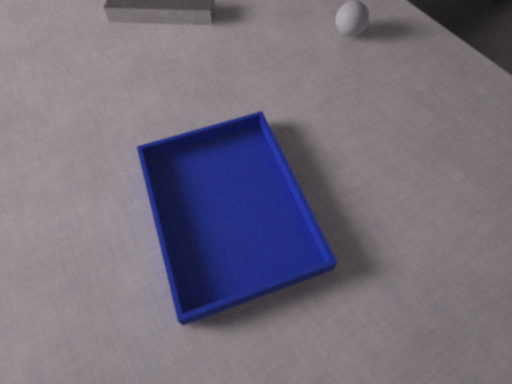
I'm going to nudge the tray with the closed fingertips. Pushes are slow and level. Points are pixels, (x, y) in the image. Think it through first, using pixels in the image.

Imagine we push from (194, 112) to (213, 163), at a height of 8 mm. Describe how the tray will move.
Center of mass: (228, 206)
The line of the push goes through the center of mass.
That leaves almost no lever to turn it.
Answer: It slides along with almost no turn.
